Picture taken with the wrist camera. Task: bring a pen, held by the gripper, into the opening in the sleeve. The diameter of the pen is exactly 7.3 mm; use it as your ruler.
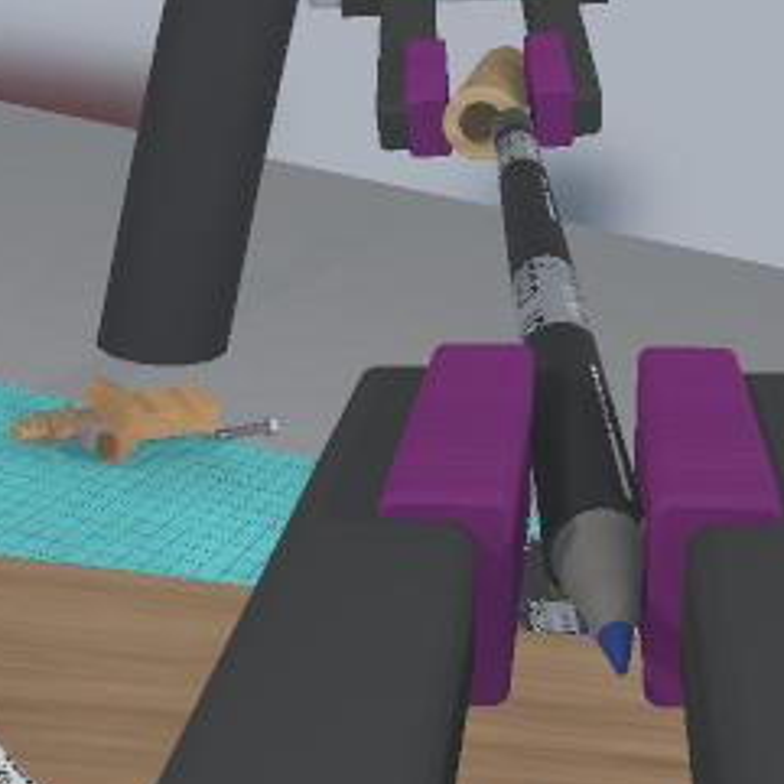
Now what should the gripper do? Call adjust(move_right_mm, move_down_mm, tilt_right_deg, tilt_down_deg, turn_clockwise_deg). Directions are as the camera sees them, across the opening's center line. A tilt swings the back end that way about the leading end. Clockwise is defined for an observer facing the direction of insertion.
adjust(-6.1, 0.2, -8, -1, 0)

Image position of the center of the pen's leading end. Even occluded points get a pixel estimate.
x=512, y=125

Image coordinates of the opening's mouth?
x=480, y=124

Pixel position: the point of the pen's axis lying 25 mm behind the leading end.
x=519, y=161

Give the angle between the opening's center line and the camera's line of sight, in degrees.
15°

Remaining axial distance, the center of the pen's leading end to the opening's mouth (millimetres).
Hard to tell when looking along the axis: probably 0 to 7 mm. A side view would help.

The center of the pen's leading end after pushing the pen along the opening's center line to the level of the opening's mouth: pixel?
x=513, y=122

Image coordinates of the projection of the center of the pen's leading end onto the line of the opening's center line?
x=479, y=127
